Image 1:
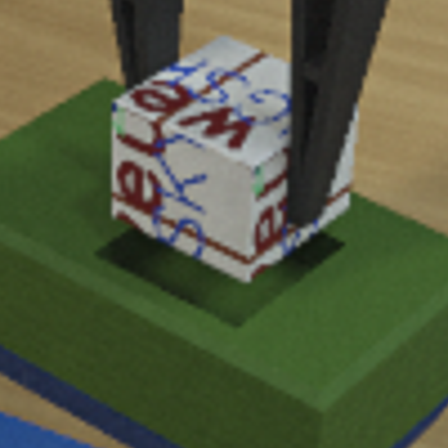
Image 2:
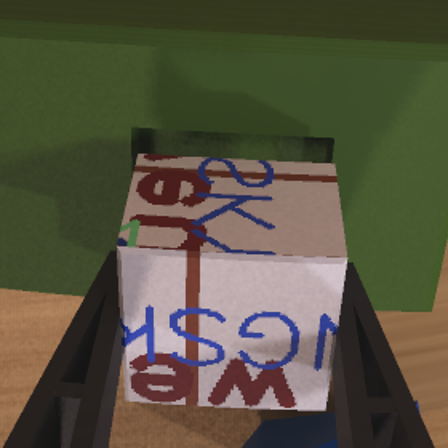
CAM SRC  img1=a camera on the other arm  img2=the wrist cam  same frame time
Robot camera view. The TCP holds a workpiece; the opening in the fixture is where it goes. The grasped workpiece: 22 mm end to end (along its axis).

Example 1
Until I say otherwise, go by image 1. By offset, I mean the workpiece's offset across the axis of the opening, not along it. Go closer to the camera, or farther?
Closer.
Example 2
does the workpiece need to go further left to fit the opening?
yes
